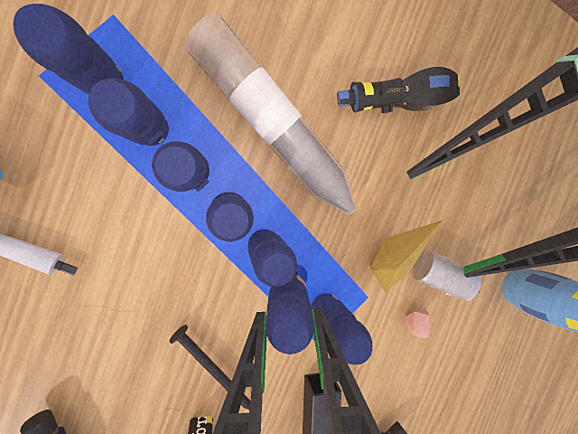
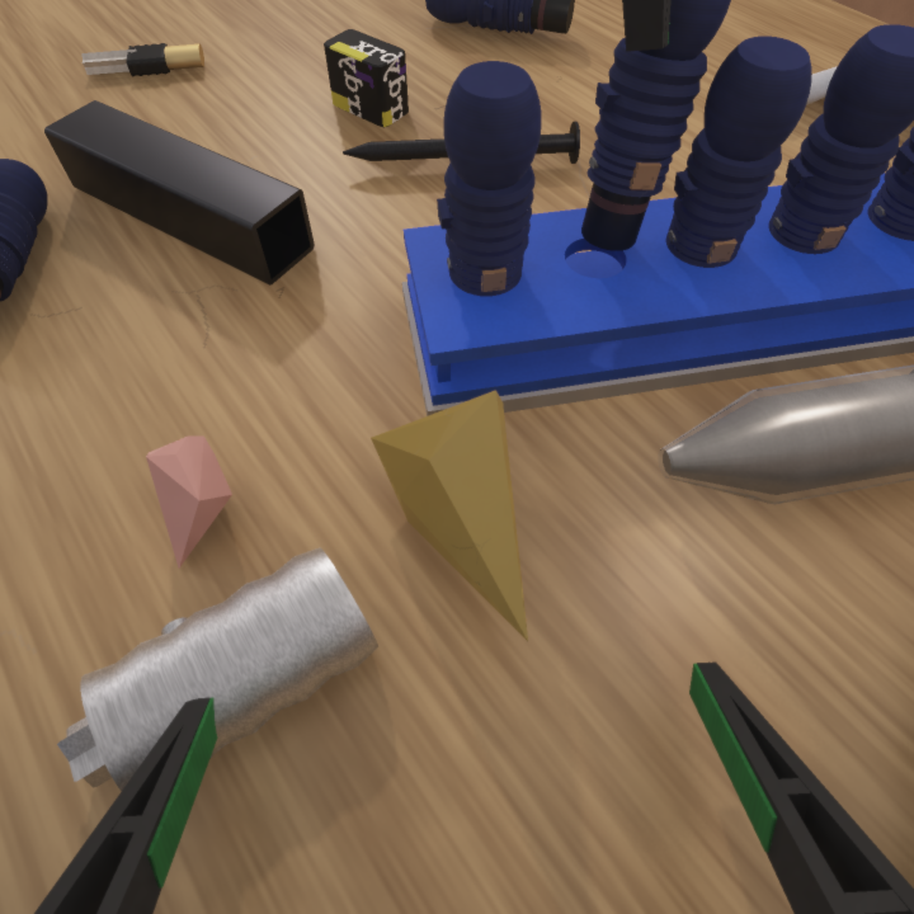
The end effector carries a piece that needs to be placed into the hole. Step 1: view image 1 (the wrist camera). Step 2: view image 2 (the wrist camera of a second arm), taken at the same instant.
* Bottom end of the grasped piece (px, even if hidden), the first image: [287, 278]
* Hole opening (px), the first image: [295, 276]
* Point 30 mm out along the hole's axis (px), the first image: [311, 299]
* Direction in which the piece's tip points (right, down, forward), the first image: [-0.02, -0.13, 0.99]
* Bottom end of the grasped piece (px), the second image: [607, 237]
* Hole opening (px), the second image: [595, 257]
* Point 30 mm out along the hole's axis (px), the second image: [621, 137]
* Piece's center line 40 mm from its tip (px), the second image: [663, 48]
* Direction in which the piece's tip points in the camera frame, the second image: [-0.11, 0.69, 0.72]
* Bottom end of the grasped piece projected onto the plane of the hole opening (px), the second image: [605, 245]
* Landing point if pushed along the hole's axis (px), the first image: [286, 277]

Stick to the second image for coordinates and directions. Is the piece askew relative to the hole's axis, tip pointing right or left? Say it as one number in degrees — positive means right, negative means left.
-3

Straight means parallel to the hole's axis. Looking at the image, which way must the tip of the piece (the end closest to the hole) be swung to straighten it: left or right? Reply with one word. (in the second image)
right

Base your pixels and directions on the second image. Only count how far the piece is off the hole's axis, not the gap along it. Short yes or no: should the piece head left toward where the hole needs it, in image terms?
Yes

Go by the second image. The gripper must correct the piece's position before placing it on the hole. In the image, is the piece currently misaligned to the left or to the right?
To the right

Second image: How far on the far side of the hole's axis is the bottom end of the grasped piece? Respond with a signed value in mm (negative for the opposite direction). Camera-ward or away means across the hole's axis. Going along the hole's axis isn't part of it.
+4.8

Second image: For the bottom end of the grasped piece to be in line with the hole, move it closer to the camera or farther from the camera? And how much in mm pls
Closer, 4.8 mm

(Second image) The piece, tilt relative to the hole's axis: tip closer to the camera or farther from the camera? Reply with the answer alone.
Closer
